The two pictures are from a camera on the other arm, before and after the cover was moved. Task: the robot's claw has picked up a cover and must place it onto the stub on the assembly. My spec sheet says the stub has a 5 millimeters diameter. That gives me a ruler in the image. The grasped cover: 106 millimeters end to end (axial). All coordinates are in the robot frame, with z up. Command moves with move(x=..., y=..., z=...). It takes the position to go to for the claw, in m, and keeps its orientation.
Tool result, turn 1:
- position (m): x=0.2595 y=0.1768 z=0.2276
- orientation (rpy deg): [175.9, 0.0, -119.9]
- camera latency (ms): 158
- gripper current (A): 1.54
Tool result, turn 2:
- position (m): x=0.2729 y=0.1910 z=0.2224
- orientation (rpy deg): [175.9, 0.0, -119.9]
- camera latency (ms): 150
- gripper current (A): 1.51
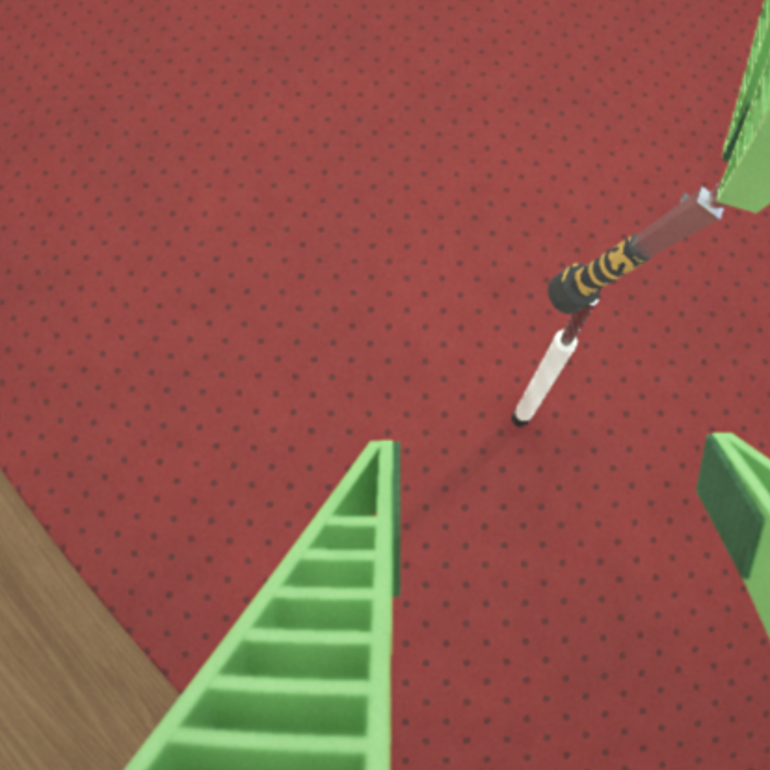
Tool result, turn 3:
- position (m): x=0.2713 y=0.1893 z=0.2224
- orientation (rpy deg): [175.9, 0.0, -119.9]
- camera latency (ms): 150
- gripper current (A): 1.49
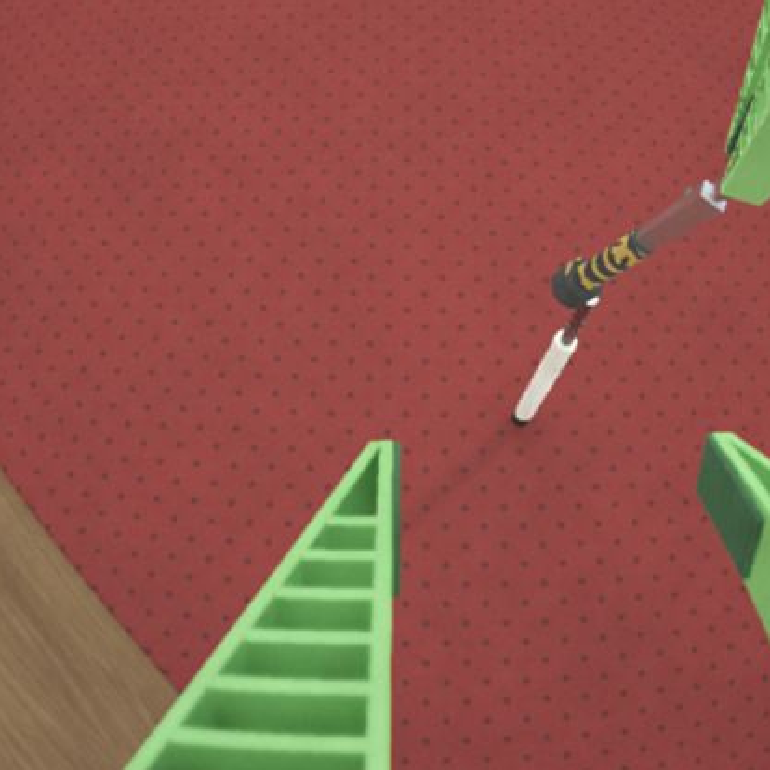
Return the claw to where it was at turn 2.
move(x=0.2729, y=0.1910, z=0.2224)
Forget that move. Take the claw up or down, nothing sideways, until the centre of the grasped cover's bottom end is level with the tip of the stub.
move(x=0.2713, y=0.1893, z=0.2203)
